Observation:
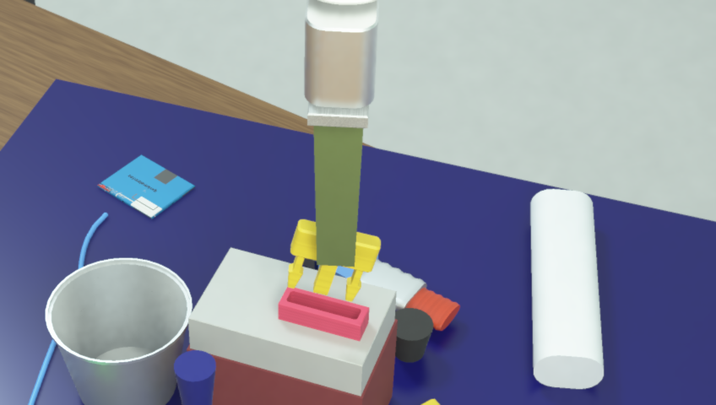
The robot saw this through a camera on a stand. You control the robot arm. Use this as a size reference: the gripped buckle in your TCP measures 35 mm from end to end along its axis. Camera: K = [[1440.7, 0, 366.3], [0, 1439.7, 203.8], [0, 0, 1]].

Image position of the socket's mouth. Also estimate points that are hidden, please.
[323, 305]
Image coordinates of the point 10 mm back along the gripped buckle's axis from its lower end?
[325, 274]
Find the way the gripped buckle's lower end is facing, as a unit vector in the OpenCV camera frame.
[-0.27, 0.77, 0.57]
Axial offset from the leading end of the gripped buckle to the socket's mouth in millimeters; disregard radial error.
15.5 mm
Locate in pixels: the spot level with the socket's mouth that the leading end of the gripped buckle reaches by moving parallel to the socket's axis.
[319, 313]
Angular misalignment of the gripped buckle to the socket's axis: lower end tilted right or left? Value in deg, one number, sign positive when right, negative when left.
-14
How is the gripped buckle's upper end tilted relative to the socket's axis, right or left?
right
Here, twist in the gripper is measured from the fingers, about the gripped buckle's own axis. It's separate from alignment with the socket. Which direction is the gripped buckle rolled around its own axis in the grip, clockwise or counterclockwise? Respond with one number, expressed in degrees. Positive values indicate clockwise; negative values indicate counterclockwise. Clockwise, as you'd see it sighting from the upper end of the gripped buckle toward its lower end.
1
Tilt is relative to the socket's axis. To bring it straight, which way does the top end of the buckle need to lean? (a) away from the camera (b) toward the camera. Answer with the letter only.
b
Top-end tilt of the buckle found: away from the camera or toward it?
The top end is tilted 5° away from the camera.
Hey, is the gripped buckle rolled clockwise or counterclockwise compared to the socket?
counterclockwise
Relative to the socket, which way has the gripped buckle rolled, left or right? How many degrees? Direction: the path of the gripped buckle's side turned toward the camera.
17° right
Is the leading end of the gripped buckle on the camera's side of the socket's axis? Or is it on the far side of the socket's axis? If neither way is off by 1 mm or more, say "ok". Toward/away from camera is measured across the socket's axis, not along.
camera's side
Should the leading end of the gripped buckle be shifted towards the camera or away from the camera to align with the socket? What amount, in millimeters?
5.3 mm away
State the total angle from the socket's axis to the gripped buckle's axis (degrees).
15
